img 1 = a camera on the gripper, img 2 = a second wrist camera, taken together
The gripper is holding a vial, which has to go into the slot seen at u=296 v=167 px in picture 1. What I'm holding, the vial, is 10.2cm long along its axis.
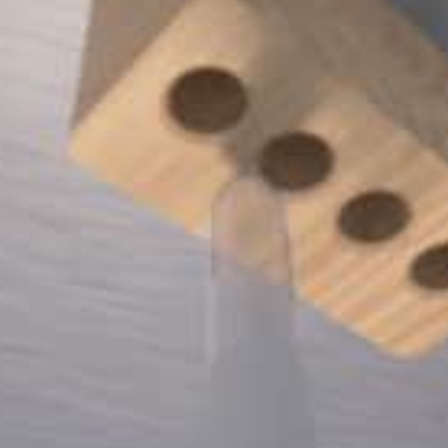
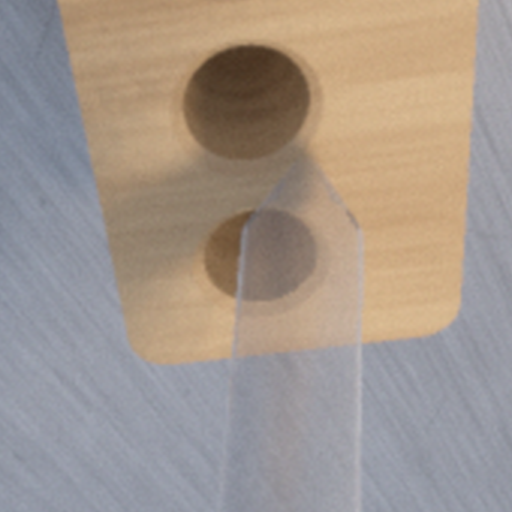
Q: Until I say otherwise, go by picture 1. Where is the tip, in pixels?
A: [246, 175]

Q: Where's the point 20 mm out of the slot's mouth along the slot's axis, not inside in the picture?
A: [304, 248]

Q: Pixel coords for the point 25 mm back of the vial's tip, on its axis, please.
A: [251, 260]

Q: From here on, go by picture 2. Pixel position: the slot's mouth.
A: [246, 111]

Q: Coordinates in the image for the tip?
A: [305, 169]

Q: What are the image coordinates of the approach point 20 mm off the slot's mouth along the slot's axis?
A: [257, 226]

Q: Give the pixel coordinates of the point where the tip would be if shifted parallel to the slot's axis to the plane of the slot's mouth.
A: [303, 158]

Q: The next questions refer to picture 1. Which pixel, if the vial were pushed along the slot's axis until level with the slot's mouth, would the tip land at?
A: [245, 168]

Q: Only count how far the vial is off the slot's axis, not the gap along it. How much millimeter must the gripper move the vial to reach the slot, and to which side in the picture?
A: 9 mm to the right

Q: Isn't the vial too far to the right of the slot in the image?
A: No

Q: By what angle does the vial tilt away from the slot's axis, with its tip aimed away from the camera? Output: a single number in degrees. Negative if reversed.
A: 9

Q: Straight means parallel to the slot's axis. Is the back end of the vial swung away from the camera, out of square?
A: No

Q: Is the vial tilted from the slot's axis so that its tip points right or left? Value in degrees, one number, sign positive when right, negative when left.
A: -1
